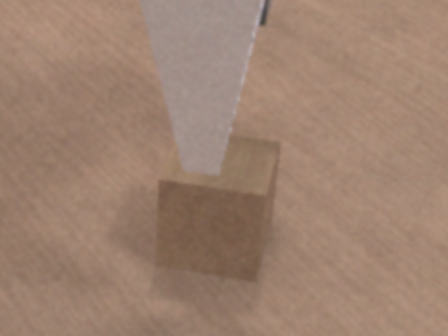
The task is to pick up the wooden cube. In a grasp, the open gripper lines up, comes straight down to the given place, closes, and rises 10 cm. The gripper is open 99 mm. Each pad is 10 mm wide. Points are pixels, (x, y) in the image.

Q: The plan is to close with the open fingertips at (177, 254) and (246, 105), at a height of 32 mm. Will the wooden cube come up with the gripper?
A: Yes
